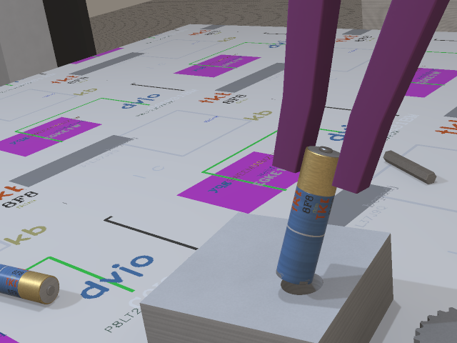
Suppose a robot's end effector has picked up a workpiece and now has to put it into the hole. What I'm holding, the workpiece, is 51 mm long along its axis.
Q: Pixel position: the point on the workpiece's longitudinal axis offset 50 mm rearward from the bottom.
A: (325, 151)
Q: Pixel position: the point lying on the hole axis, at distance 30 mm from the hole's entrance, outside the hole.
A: (294, 214)
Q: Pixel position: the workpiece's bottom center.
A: (293, 277)
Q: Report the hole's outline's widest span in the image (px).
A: 43 px
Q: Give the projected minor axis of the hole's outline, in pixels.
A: 23 px
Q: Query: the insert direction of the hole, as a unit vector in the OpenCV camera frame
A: [0.13, 0.92, 0.38]
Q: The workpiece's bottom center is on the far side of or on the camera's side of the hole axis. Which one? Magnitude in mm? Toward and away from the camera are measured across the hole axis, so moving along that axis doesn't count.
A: Camera's side, 5 mm
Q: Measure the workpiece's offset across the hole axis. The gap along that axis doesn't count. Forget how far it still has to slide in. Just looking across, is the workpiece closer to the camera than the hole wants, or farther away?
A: closer
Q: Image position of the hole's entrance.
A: (301, 283)
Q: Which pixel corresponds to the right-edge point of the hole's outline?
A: (323, 281)
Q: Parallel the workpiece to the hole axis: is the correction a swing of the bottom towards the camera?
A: No
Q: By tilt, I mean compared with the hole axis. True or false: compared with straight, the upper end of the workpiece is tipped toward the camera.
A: False
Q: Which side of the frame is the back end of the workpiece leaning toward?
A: Right
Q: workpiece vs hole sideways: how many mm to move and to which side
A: 3 mm, right
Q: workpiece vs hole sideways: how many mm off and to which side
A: 3 mm, left
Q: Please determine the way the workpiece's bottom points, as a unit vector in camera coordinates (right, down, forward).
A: [-0.20, 0.94, 0.26]
